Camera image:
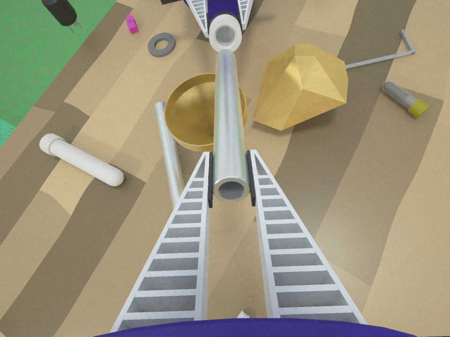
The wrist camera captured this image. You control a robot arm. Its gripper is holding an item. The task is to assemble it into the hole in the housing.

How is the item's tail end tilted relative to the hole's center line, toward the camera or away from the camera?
toward

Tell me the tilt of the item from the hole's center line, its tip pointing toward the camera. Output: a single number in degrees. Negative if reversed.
-1.9
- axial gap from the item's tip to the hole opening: 25.3 mm
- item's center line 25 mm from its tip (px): [226, 72]
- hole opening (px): [225, 37]
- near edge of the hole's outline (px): [224, 27]

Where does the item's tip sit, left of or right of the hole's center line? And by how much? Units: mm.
left, 0.6 mm
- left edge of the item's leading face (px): [215, 59]
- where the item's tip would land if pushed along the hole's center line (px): [225, 46]
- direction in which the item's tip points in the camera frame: [-0.01, -0.66, 0.75]

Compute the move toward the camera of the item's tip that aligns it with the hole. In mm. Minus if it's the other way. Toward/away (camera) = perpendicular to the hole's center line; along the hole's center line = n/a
7.5
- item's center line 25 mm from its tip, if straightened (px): [226, 73]
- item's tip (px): [225, 59]
